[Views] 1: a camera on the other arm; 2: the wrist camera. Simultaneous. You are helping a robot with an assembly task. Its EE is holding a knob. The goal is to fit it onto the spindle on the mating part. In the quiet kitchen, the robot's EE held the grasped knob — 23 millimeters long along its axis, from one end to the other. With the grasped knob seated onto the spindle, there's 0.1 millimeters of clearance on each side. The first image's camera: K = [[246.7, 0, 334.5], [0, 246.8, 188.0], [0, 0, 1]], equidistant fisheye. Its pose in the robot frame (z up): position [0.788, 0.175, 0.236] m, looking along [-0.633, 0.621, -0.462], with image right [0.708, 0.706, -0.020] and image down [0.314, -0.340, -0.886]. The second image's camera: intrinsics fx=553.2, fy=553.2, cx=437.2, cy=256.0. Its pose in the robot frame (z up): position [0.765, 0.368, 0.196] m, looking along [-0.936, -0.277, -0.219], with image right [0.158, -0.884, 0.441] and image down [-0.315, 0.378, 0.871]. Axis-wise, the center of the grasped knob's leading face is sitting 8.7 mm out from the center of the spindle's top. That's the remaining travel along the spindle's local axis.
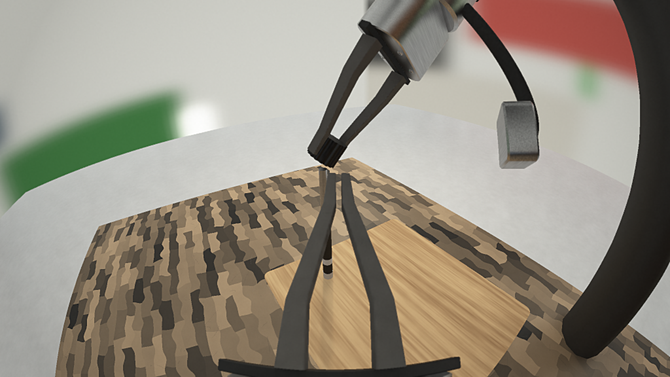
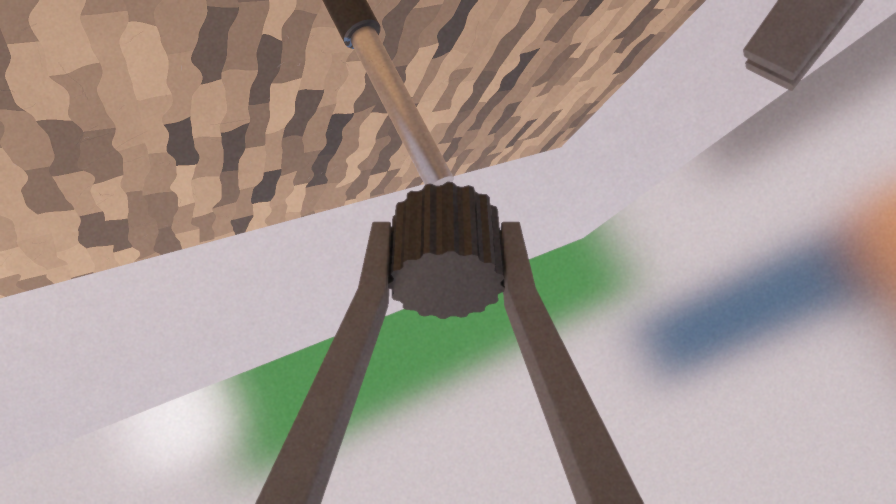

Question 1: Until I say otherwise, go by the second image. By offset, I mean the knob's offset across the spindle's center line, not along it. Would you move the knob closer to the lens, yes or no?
Yes

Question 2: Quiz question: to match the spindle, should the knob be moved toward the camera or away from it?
Toward it

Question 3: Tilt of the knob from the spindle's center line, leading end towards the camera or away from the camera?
Away

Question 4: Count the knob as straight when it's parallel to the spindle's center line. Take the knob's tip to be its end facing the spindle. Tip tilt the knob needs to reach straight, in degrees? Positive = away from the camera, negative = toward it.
-30°

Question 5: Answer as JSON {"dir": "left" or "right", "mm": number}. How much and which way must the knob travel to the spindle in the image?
{"dir": "right", "mm": 3.4}

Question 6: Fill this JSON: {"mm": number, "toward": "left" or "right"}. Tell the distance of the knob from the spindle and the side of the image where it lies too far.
{"mm": 3.4, "toward": "left"}

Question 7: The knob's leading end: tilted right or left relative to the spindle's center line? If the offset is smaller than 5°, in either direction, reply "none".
Right
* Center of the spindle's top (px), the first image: (322, 169)
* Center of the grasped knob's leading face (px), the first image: (320, 158)
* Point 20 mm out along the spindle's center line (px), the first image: (321, 148)
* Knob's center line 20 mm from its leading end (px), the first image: (332, 141)
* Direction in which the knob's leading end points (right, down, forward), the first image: [-0.55, 0.78, 0.30]
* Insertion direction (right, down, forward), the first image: [0.02, 0.89, 0.46]
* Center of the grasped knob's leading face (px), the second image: (445, 220)
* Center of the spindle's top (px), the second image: (441, 184)
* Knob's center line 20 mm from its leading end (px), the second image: (446, 277)
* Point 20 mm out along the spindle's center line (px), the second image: (473, 246)
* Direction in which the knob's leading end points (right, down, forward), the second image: [0.00, -0.79, 0.62]
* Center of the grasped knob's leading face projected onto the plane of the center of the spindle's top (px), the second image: (432, 194)
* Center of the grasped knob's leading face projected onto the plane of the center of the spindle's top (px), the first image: (321, 167)

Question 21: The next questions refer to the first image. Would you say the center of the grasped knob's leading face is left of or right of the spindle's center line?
Left

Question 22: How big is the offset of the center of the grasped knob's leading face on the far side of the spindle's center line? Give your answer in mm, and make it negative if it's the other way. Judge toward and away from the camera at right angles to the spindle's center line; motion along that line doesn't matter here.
4.8
